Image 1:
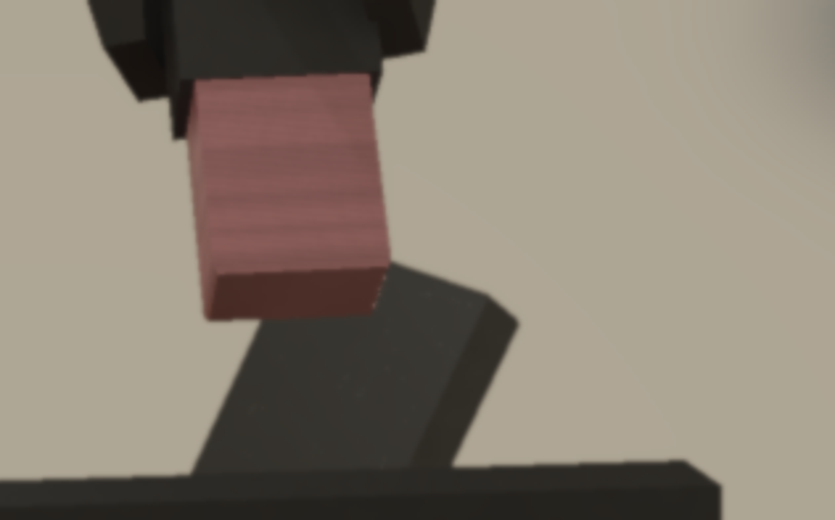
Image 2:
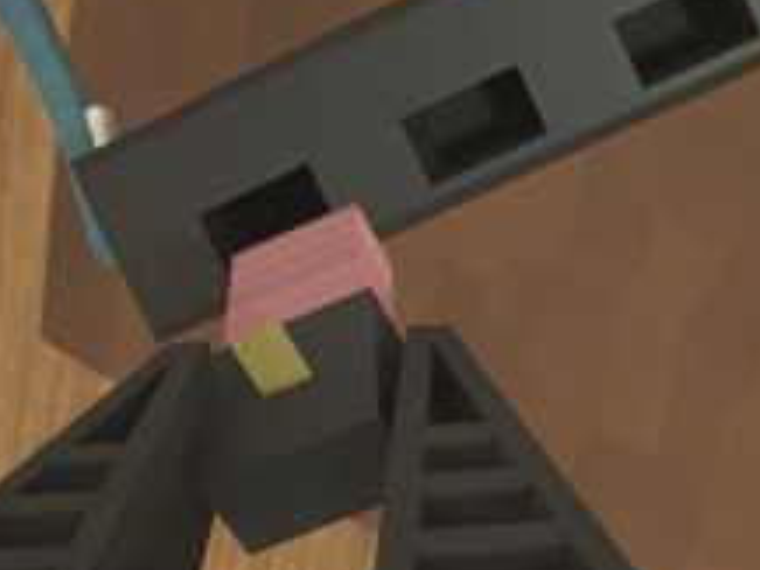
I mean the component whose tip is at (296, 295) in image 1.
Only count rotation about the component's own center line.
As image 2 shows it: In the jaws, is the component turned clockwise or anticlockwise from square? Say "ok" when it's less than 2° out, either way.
anticlockwise
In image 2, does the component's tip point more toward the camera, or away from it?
away
